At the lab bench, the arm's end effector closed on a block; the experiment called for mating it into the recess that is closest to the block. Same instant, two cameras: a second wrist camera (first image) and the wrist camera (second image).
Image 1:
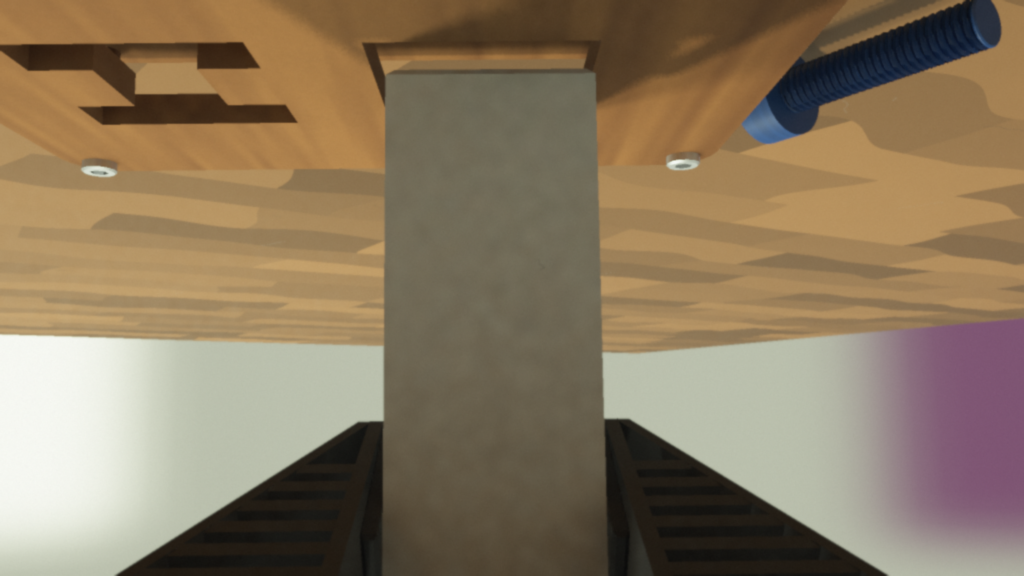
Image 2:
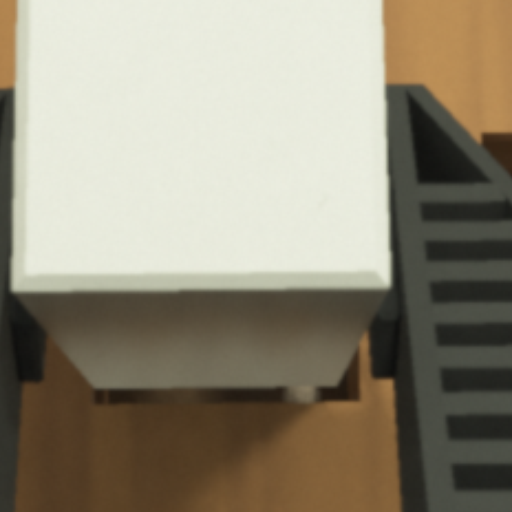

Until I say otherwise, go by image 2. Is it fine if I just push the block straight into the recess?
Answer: Yes. It's lined up and straight, so push it straight in.
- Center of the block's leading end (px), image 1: (490, 102)
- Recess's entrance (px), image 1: (483, 85)
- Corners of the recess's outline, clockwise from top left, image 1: (361, 42), (601, 40), (578, 118), (389, 120)
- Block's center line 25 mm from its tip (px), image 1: (492, 294)
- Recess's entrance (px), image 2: (224, 269)
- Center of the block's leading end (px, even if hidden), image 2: (215, 268)
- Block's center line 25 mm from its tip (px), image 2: (211, 227)
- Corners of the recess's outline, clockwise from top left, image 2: (93, 140), (353, 137), (360, 401), (90, 404)
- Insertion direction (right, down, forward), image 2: [0.00, 0.25, 0.97]
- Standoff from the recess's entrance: 2.4 mm
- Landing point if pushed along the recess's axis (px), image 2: (215, 271)
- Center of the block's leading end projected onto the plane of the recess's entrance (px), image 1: (490, 84)
